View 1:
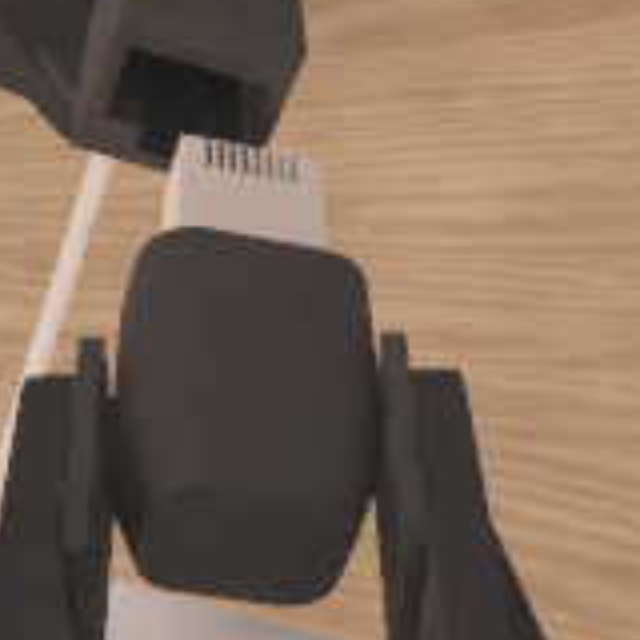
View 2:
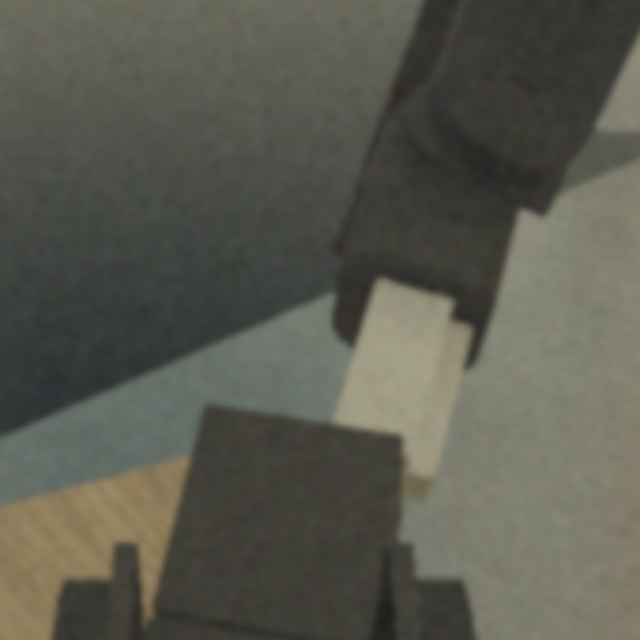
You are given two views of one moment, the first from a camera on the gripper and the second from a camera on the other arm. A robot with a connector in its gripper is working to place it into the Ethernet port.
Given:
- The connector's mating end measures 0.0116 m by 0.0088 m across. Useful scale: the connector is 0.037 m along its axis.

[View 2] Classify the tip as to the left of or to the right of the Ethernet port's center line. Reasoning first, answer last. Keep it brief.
Tip at (364, 473), Ethernet port at (308, 461)
Gap along the axis ≈ 2.4 mm
Pushed straight in, it lands at (359, 500)
Its miss has a component of 57.3 px to the right
Scale that way ≈ 12.64 px/mm
Offset = 57.3 / 12.64 = 4.5 mm
Answer: right

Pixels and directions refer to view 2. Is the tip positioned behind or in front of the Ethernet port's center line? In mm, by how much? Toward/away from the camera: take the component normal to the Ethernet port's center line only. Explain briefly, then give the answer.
View 2: tip at (364, 473), Ethernet port at (308, 461)
View 1: tip at (241, 176), Ethernet port at (187, 102)
Let g be the gap along the axis, d the offset away from view 2's camera, and s the offset to the right in view 2
s ≈ 4.5 mm
In view 2 it looks 0.0 mm out along the axis: 0.92 g - 0.4 d + 0.01 s = 0.0
In view 1 it looks 4.6 mm across the axis (right is positive): 0.98 d - 0.2 s = 4.6
Solving: g = 2.4 mm, d = 5.6 mm
Answer: behind, 5.6 mm

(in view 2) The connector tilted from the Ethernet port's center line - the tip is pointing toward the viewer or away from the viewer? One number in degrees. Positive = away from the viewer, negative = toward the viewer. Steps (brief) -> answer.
Tip at (364, 473)
30 mm back along its center line: (446, 188)
If it were straight, that would be at (419, 180)
The difference has a component of 1.7 px away from the viewer
At about 6.31 px/mm, that's 1.7 / 6.31 = 0.3 mm
Its back end leans asin(0.3 / 30) = 1° that way, so its tip points toward the viewer
Answer: -1

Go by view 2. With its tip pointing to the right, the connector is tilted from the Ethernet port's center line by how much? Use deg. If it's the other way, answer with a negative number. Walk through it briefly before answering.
Tip at (364, 473)
30 mm back along its center line: (446, 188)
If it were straight, that would be at (419, 180)
The difference has a component of 28.3 px to the right
At about 10.8 px/mm, that's 28.3 / 10.8 = 2.6 mm
Its back end leans asin(2.6 / 30) = 5° that way, so its tip points to the left
Answer: -5
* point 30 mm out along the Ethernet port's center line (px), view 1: (181, 338)
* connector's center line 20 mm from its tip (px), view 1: (243, 349)
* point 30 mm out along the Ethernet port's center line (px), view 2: (373, 156)
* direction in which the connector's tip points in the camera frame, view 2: [-0.29, 0.81, -0.52]
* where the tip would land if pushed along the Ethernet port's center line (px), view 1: (240, 160)

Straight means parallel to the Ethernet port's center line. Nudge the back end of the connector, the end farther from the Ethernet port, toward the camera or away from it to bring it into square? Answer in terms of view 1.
Toward the camera

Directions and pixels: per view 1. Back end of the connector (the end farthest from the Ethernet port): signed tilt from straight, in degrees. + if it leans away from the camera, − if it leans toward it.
5°
